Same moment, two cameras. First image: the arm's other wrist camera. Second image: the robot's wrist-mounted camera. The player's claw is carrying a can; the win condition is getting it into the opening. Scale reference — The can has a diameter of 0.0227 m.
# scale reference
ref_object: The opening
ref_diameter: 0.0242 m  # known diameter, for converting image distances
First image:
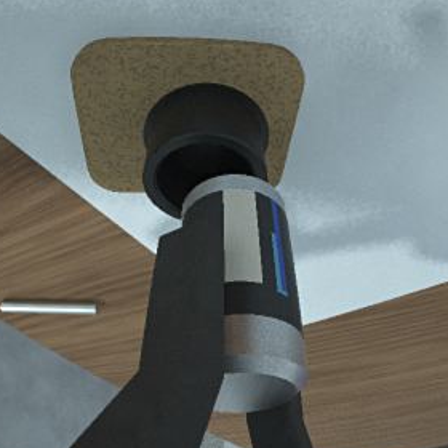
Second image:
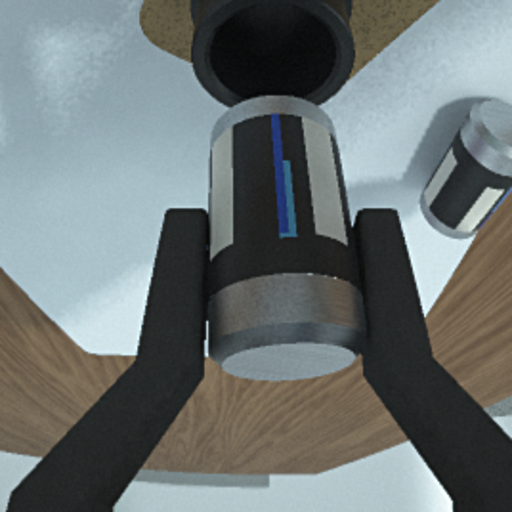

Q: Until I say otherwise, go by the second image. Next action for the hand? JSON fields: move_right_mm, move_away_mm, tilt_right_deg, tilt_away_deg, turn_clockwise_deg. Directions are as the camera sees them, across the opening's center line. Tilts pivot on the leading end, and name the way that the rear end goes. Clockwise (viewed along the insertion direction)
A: {"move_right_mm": 0.5, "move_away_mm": -7.6, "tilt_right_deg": -2, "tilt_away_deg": -1, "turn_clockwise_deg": 0}
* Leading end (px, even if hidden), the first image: (233, 208)
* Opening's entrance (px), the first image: (204, 183)
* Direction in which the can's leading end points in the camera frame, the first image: [0.00, -0.83, 0.56]
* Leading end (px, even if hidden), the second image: (272, 132)
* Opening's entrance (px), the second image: (273, 60)
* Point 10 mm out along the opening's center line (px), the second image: (274, 94)
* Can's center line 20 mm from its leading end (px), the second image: (279, 224)
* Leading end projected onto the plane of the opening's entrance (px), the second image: (271, 90)
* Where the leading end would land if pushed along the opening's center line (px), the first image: (232, 172)
